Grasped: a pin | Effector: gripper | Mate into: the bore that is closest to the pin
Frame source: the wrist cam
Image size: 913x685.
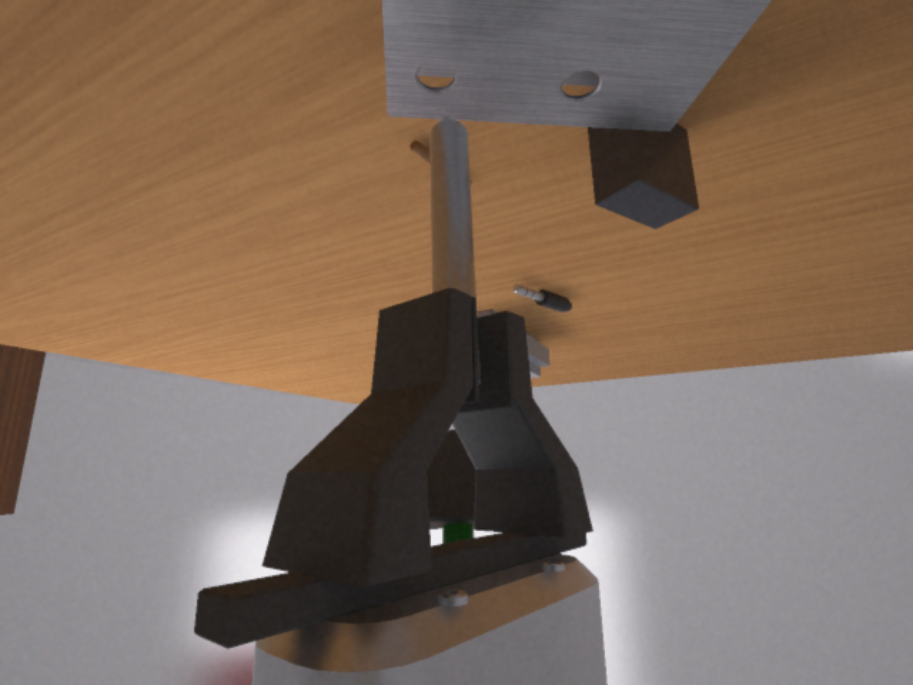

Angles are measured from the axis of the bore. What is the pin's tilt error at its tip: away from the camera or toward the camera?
The tip is off by 8° away from the camera.
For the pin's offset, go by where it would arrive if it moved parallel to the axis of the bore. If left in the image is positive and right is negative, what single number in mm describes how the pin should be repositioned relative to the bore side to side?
+3.4 mm
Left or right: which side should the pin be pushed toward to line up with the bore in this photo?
left
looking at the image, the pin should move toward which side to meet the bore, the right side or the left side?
the left side
